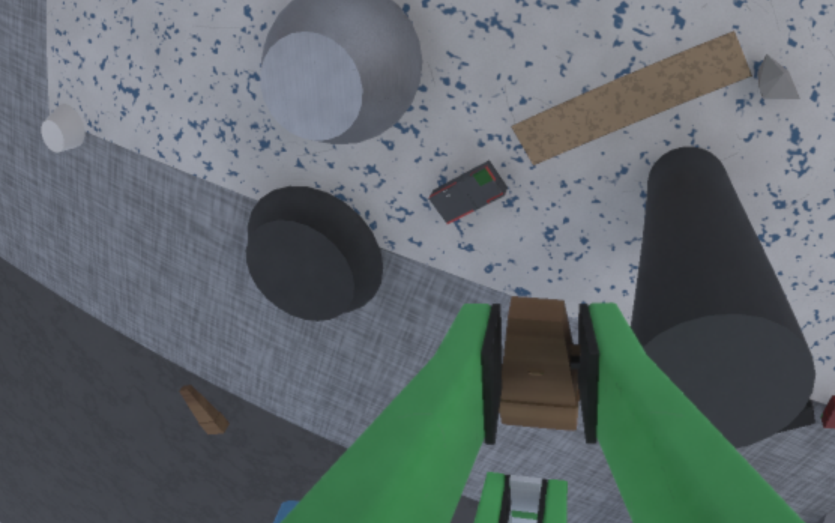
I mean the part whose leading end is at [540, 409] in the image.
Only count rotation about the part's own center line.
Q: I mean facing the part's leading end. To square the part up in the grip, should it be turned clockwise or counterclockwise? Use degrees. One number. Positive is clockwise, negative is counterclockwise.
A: +7
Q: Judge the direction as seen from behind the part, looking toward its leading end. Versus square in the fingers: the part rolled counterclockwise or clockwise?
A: Clockwise
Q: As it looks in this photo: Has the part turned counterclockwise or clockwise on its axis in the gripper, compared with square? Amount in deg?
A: Clockwise, 7°
